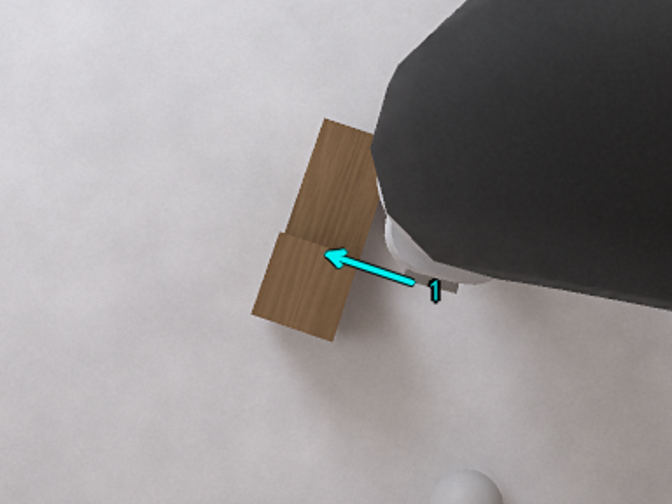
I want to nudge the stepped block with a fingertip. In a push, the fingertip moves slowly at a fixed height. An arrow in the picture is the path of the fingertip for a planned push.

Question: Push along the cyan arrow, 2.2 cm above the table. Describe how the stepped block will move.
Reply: It slides along with almost no turn.
